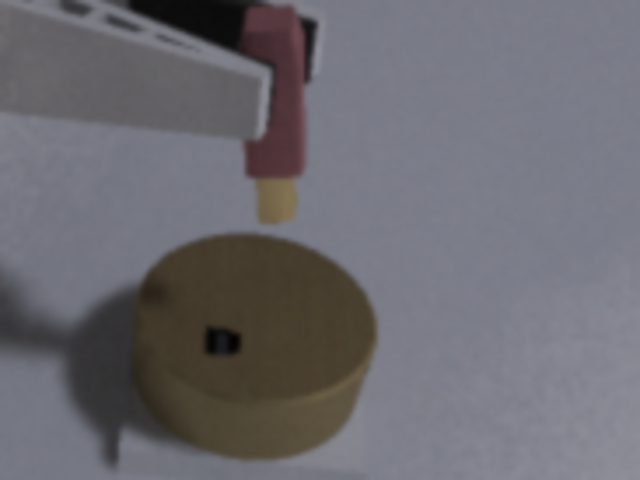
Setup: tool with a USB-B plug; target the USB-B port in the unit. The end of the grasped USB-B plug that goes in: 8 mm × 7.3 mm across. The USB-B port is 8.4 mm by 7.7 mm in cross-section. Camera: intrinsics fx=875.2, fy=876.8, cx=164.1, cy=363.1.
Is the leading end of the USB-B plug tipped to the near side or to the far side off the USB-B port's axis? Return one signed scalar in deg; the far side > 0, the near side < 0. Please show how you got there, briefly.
If it were straight, the USB-B plug would be seen about 53° from end-on
It's seen about 51° from end-on
Its back end leans 53 - 51 = 2° to the near side, so its leading end points to the far side
=> 2

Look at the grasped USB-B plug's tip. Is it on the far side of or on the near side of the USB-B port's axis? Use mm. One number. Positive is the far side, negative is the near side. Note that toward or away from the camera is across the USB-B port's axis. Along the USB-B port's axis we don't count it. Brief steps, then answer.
Leading end at (277, 210), USB-B port at (222, 341)
Gap along the axis ≈ 29.1 mm
Pushed straight in, it lands at (256, 315)
Its miss has a component of 31.7 px to the far side
Scale that way ≈ 3.24 px/mm
Offset = 31.7 / 3.24 = 9.8 mm
=> 9.8

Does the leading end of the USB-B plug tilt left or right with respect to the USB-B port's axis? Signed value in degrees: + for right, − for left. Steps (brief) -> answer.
Leading end at (277, 210)
30 mm back along its center line: (272, 73)
If it were straight, that would be at (305, 71)
The difference has a component of 31.8 px left
At about 5.83 px/mm, that's 31.8 / 5.83 = 5.5 mm
Its back end leans asin(5.5 / 30) = 11° that way, so its leading end points right
=> 11

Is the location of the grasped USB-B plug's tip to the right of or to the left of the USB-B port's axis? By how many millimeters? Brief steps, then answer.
Leading end at (277, 210), USB-B port at (222, 341)
Gap along the axis ≈ 29.1 mm
Pushed straight in, it lands at (256, 315)
Its miss has a component of 28.9 px right
Scale that way ≈ 4.58 px/mm
Offset = 28.9 / 4.58 = 6.3 mm
=> 6.3 mm right
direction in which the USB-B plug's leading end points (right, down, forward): [0.13, 0.65, 0.75]
